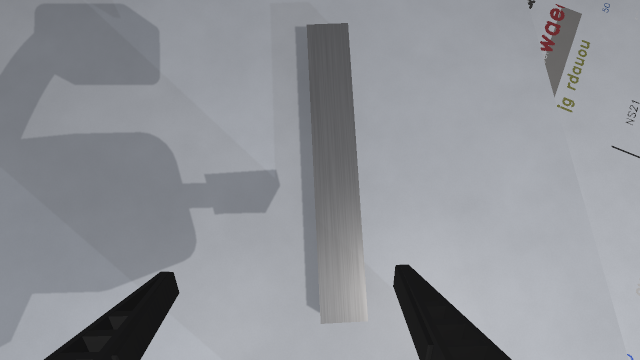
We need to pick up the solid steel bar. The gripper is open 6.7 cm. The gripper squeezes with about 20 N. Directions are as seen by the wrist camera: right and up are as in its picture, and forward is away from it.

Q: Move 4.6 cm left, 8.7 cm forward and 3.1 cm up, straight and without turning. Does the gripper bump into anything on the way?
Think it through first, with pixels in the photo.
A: Path of the gripper's tip: (286, 278) to (229, 179)
Height above the table: 10.2 cm to 1.9 cm
Nothing is in the way.
Answer: No

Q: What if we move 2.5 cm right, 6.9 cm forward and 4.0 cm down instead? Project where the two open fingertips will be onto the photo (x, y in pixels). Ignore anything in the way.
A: (286, 308) and (406, 305)

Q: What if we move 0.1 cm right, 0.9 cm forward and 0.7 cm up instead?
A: (192, 252) and (388, 246)

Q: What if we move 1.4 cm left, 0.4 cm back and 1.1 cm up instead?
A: (122, 249) and (350, 242)

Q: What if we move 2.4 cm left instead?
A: (100, 282) and (318, 275)
